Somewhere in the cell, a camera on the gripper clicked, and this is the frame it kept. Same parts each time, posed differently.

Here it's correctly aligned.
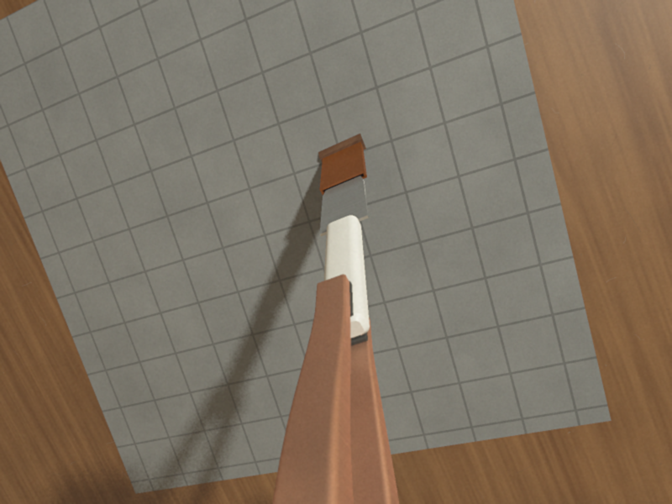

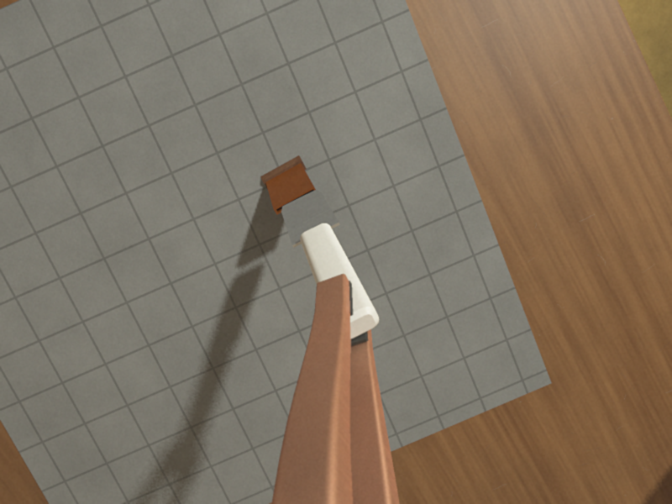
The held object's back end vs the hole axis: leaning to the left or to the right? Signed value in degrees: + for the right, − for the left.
0
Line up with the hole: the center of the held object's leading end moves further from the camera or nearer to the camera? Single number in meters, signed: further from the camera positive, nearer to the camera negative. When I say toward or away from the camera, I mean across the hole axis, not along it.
+0.0047
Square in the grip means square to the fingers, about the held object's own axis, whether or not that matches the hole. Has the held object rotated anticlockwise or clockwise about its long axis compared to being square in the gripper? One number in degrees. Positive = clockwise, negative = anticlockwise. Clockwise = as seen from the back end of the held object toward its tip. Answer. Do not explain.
+2
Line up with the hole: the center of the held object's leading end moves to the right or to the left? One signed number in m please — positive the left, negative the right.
+0.0031
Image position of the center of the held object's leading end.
x=299, y=198
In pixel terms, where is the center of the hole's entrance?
x=295, y=200
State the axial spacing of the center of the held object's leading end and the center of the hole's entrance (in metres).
0.0102 m

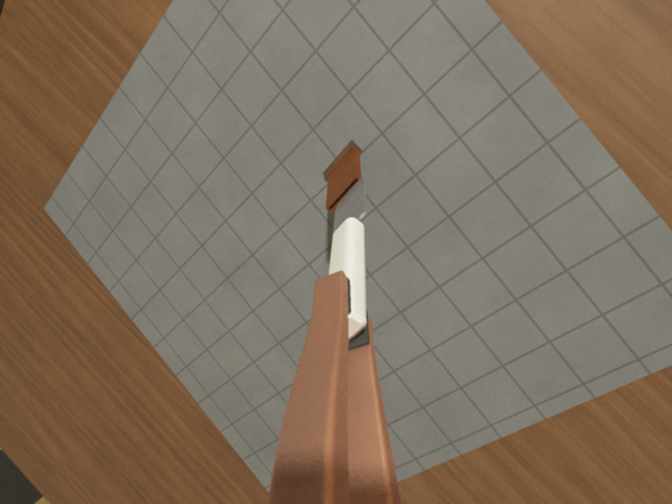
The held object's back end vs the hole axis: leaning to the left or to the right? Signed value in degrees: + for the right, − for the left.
-1
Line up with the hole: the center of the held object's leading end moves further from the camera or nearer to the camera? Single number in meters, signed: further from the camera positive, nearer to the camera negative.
+0.0045
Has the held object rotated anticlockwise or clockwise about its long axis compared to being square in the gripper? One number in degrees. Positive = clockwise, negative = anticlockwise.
-27
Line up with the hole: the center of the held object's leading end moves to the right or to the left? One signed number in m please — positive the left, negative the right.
+0.0046
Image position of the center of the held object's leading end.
x=350, y=190
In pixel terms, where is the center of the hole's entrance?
x=343, y=194
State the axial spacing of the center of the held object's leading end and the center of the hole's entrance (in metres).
0.0035 m

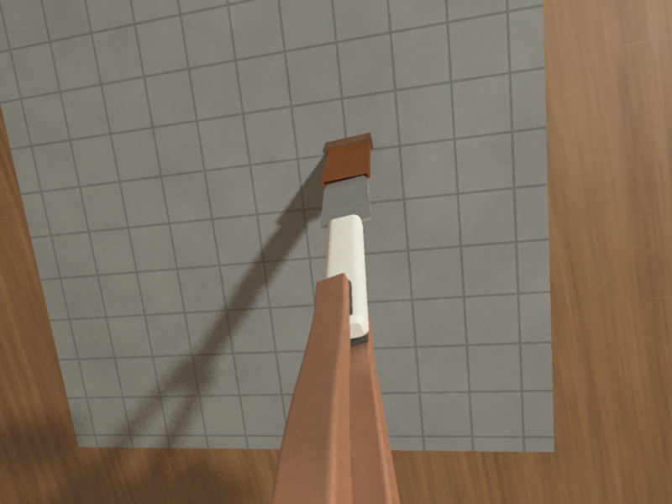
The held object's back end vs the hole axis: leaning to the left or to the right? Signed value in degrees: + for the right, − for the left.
+3
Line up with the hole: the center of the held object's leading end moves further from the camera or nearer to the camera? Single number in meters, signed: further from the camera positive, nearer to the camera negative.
0.0000
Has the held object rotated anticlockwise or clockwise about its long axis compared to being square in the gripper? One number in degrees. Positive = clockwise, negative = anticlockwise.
+9
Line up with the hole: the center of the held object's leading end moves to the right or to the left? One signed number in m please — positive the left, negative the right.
+0.0002
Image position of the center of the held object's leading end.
x=345, y=180
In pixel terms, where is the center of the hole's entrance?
x=345, y=179
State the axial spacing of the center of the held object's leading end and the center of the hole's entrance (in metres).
0.0017 m

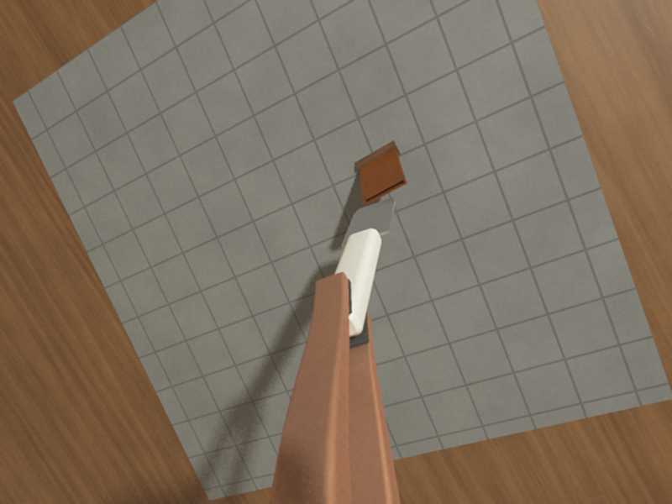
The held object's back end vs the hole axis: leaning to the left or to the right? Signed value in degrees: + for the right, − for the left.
-9
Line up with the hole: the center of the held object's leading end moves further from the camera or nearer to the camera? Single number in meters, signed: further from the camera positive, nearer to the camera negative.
-0.0018
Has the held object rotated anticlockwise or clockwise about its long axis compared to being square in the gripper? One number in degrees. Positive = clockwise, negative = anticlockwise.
-1
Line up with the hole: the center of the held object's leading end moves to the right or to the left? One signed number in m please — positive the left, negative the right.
-0.0070
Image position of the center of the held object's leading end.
x=375, y=203
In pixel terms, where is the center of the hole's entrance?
x=384, y=191
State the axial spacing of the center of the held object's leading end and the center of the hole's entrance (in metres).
0.0111 m

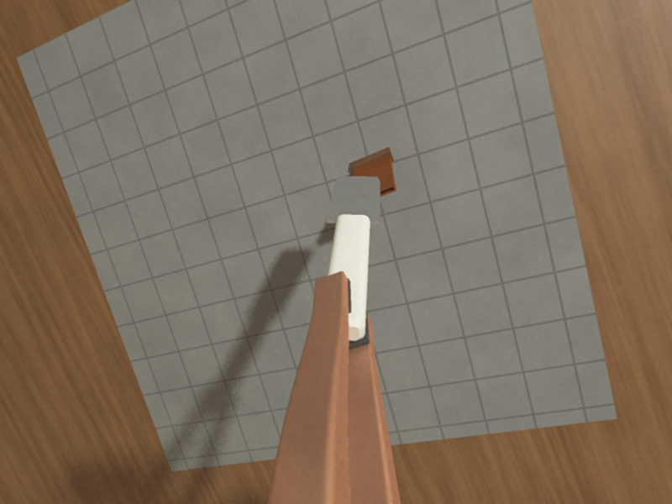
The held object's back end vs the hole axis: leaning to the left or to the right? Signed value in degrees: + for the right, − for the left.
-3
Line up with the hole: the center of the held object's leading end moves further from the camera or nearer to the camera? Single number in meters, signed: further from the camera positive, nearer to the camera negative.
+0.0232
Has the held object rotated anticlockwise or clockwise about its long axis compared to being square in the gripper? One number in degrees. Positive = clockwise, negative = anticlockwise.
+23
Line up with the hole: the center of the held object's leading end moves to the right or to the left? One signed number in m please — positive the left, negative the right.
-0.0100
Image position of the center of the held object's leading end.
x=358, y=177
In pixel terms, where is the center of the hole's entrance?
x=374, y=195
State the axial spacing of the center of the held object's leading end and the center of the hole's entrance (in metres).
0.0193 m

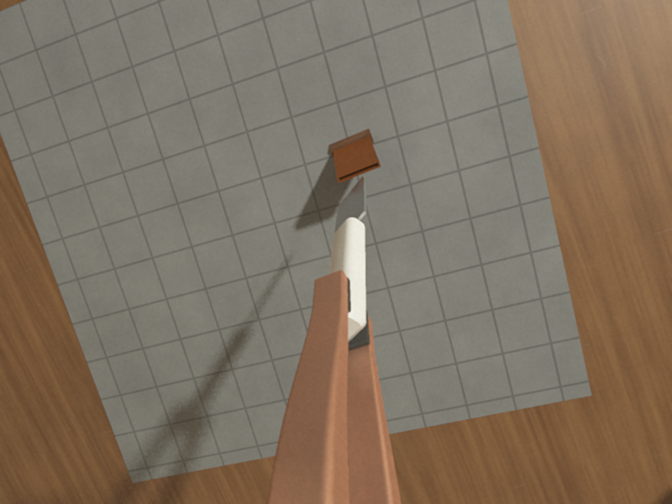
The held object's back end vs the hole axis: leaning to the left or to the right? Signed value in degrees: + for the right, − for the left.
-5
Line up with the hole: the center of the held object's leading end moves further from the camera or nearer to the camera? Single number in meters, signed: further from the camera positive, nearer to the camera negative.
-0.0016
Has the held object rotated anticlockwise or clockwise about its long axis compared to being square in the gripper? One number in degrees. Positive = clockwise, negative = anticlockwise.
-30
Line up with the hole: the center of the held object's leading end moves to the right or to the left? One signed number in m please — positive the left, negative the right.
-0.0072
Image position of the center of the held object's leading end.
x=351, y=190
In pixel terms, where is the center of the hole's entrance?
x=358, y=171
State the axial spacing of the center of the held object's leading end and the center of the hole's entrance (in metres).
0.0236 m

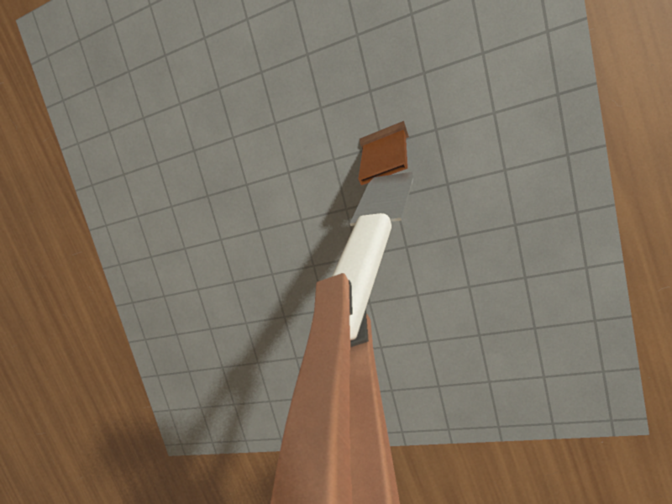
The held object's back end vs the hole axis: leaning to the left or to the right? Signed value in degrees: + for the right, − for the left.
-10
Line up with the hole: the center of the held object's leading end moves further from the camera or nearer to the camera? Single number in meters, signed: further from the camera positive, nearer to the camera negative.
+0.0001
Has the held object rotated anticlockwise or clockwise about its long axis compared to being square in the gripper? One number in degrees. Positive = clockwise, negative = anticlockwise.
+8
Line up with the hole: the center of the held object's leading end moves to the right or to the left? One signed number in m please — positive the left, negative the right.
+0.0063
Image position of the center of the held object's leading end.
x=393, y=175
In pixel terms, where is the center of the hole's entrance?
x=382, y=173
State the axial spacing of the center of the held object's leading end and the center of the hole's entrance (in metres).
0.0021 m
